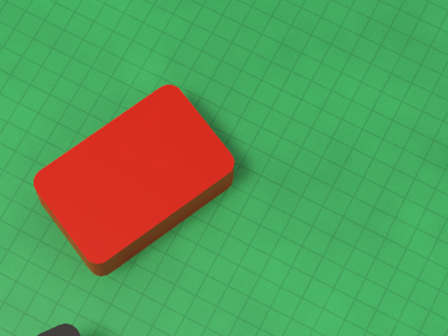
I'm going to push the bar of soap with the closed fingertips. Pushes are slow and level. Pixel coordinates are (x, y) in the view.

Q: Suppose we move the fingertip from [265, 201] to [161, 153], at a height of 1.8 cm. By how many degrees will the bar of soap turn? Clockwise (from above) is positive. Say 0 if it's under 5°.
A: -30
